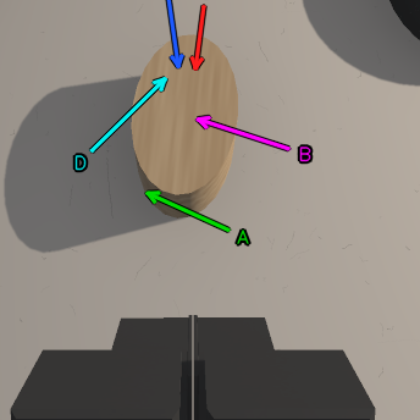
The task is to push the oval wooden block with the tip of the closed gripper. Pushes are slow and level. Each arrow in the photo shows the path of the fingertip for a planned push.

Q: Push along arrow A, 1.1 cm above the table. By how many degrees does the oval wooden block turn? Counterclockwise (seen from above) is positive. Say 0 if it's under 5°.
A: -36
